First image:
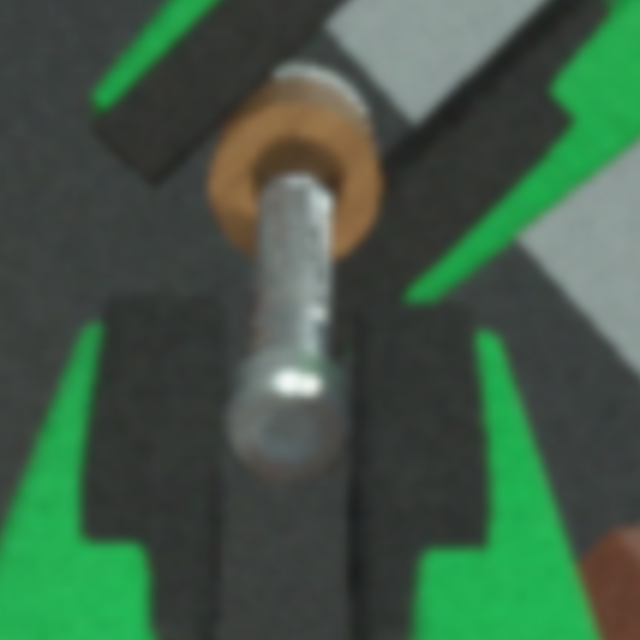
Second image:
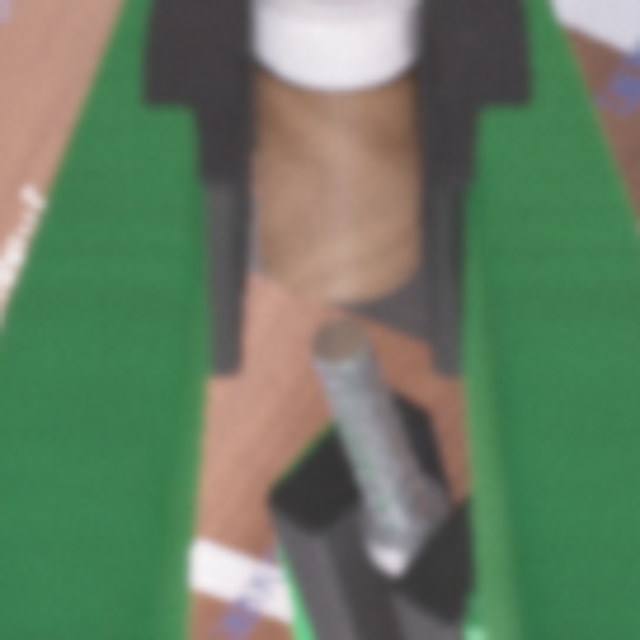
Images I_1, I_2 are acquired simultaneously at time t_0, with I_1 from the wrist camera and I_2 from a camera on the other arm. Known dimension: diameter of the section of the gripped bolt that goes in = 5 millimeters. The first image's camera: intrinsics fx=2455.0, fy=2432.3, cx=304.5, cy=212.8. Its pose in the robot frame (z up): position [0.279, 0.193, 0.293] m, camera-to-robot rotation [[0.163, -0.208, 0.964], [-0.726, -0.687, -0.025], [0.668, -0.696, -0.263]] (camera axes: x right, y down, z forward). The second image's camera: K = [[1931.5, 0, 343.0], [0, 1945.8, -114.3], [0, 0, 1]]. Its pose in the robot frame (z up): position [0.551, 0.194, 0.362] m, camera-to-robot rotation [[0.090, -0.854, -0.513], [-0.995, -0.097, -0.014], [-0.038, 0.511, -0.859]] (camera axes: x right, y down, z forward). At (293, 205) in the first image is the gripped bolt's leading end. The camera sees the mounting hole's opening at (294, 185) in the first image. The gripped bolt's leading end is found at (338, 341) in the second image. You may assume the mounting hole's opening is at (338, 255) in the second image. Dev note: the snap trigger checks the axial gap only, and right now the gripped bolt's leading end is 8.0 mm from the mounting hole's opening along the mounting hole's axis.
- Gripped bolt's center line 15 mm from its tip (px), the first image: (290, 323)
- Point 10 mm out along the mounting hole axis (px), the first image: (294, 209)
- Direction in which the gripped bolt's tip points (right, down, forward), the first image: [0.01, -0.51, 0.86]
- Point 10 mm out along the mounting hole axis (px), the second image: (338, 363)
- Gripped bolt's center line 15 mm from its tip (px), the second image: (381, 453)
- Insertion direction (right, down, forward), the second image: [0.00, -0.92, -0.39]
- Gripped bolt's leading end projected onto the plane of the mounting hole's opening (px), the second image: (338, 255)
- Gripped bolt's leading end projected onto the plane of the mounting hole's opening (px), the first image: (294, 186)
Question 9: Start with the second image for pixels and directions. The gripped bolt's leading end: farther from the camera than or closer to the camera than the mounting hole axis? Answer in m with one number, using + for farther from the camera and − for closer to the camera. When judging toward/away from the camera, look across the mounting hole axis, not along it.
+0.0001
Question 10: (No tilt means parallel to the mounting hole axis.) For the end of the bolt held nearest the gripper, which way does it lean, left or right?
right
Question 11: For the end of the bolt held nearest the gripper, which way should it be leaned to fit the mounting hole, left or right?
left
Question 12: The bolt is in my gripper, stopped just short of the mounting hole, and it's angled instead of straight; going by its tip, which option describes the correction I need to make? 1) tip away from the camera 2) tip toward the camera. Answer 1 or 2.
1
